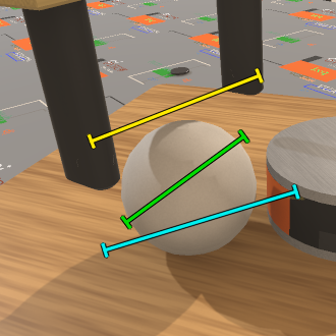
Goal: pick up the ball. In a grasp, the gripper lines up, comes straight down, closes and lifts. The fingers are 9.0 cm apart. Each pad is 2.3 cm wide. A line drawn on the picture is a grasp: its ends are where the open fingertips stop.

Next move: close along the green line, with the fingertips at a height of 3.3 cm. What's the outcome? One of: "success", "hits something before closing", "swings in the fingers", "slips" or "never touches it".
success
